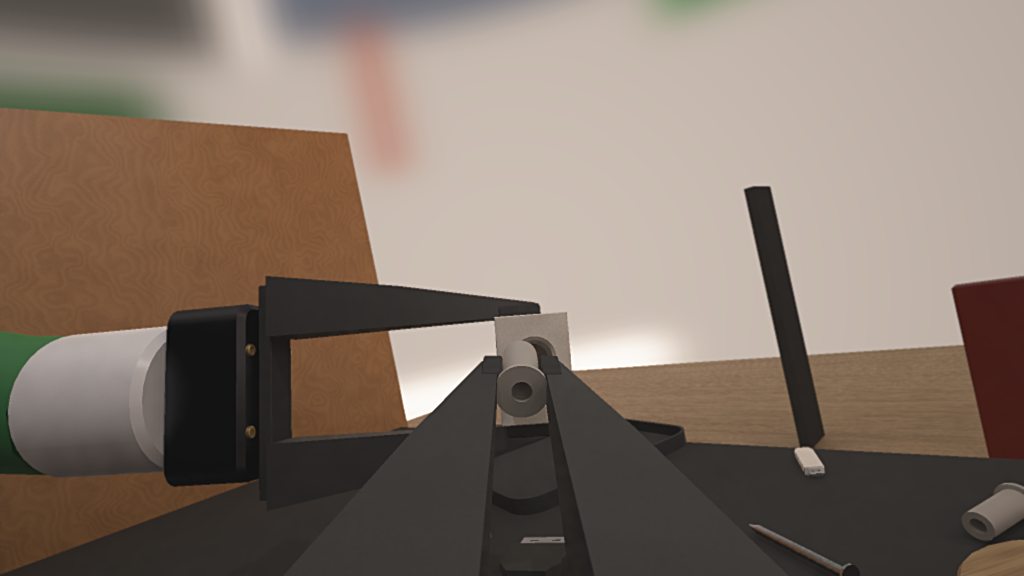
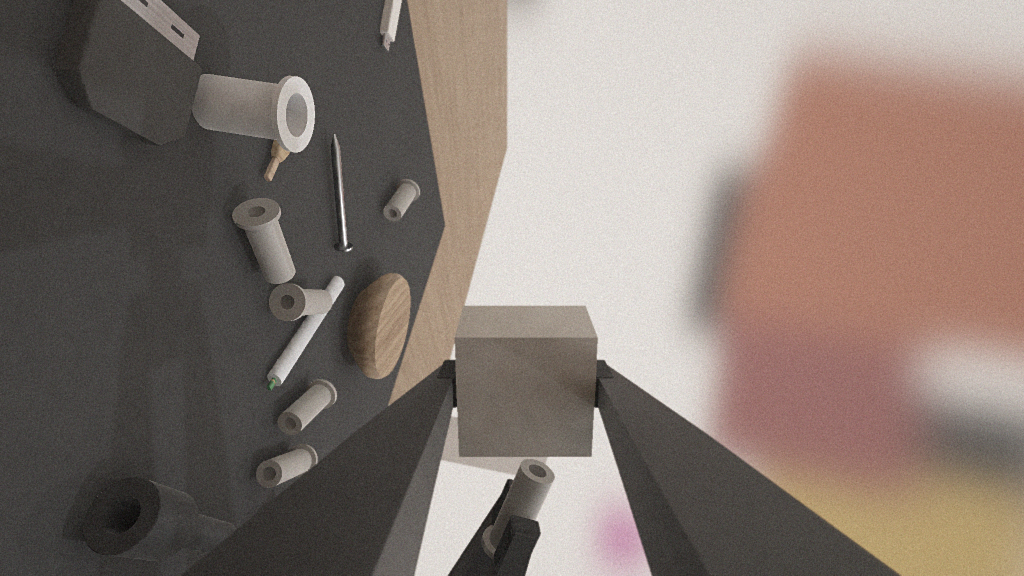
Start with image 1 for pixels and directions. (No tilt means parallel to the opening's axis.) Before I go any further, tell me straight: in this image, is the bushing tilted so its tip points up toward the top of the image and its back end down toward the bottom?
Yes

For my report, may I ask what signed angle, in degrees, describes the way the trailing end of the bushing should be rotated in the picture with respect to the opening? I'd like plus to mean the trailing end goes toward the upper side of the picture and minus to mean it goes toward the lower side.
+21°

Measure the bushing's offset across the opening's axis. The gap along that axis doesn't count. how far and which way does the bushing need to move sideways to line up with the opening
6 mm right

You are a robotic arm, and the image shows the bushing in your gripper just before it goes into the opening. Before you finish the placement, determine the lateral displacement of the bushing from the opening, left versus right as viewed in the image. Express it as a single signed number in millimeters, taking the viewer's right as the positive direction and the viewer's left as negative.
-6 mm
